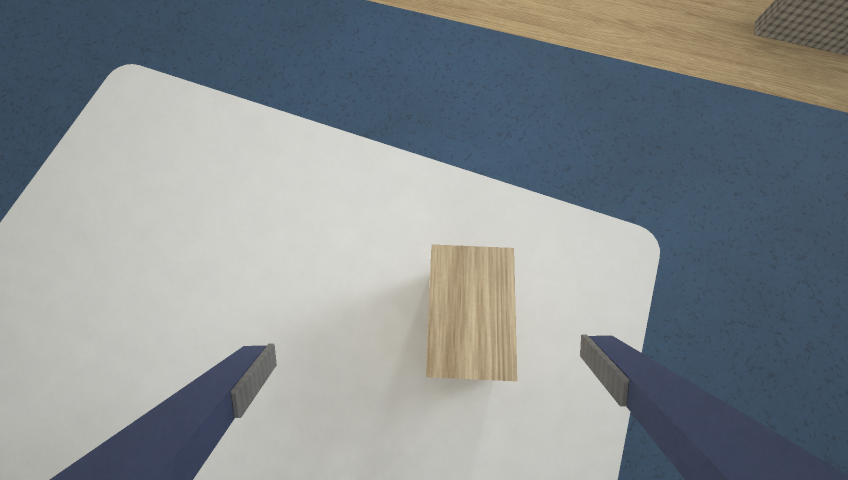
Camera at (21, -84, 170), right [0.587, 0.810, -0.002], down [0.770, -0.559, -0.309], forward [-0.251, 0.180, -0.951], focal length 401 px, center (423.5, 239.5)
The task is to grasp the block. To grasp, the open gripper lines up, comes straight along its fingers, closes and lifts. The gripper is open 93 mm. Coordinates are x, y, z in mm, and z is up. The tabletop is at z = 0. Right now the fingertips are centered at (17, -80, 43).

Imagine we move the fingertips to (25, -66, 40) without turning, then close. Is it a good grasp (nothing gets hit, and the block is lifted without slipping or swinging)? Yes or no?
Yes

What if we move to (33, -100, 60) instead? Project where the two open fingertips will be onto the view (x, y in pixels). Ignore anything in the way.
(213, 457) and (591, 445)

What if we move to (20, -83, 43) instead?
(272, 368) and (579, 359)

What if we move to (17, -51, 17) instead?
(366, 310) and (611, 303)

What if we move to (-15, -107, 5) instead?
(210, 332) and (442, 325)
